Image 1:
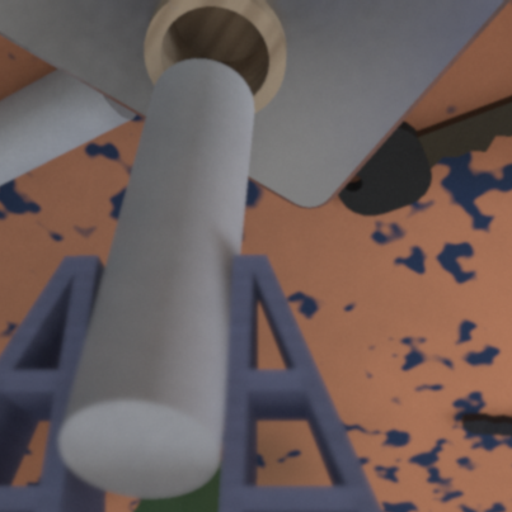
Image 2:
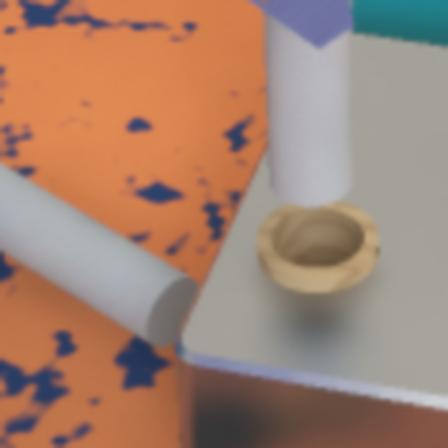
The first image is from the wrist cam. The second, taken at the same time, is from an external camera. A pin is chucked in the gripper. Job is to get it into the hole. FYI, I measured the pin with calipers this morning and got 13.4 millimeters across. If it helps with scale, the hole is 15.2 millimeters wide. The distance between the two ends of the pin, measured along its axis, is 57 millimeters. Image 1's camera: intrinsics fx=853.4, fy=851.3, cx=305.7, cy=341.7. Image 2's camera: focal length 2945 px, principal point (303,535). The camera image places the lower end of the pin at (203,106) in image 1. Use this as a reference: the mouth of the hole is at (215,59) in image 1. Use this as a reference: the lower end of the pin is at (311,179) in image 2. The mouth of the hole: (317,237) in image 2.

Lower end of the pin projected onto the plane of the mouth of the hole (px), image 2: (312,236)
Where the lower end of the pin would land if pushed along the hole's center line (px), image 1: (211,63)
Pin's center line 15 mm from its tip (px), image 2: (309,104)
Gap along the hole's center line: 12 mm
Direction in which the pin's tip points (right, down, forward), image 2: [0.02, 0.69, 0.72]
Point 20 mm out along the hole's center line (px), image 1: (201,136)
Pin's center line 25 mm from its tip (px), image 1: (182,222)
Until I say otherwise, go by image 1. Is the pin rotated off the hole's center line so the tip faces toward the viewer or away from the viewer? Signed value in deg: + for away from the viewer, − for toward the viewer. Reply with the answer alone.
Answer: 0
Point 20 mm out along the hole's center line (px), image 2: (315,139)
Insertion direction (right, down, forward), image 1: [0.01, -0.71, 0.71]
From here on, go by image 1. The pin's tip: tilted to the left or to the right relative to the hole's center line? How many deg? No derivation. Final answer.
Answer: 0°
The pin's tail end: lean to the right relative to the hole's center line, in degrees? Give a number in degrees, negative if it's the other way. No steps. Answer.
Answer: 0
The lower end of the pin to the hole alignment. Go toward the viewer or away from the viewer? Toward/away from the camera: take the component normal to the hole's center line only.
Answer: Toward
